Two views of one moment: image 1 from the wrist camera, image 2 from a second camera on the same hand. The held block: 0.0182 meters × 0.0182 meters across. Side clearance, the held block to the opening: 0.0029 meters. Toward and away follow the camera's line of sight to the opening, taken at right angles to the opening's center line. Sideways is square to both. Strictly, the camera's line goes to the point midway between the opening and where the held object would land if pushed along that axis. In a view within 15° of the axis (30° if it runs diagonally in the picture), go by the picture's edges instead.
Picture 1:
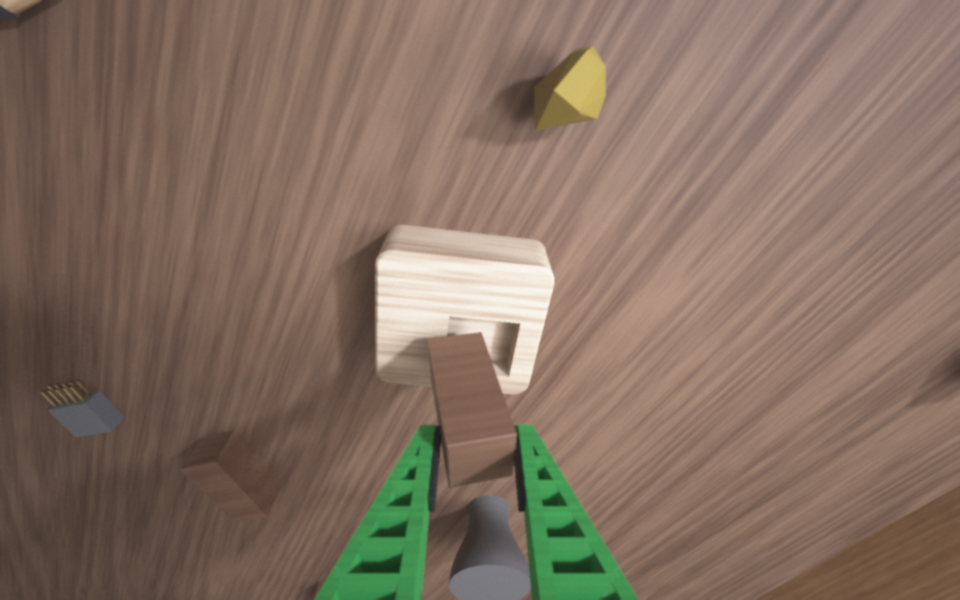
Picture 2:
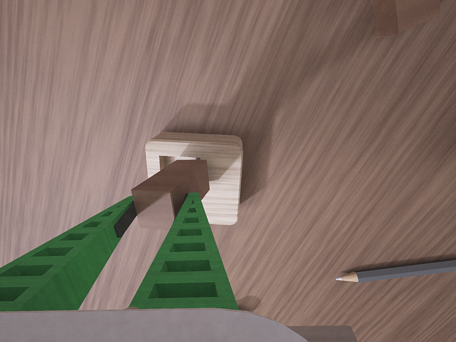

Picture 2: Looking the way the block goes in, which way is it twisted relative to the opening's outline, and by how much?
Counterclockwise, 7°
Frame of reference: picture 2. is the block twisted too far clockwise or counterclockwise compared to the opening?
counterclockwise
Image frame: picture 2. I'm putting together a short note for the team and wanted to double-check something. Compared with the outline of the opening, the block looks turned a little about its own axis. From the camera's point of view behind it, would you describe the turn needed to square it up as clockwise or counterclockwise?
Clockwise
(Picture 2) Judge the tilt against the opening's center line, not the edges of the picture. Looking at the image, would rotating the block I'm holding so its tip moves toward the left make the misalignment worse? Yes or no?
No
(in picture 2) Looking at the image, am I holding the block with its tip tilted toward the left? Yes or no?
No
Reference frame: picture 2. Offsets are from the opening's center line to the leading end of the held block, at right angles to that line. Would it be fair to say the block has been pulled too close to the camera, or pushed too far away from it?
pulled
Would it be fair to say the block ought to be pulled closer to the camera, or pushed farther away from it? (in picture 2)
pushed
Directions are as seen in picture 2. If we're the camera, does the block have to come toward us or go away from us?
away from us
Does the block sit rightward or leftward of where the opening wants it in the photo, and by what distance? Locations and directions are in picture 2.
Rightward, 6.6 mm
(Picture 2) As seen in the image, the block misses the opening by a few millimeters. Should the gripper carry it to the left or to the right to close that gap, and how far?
To the left, 6.6 mm
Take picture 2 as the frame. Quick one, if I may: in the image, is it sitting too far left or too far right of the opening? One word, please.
right
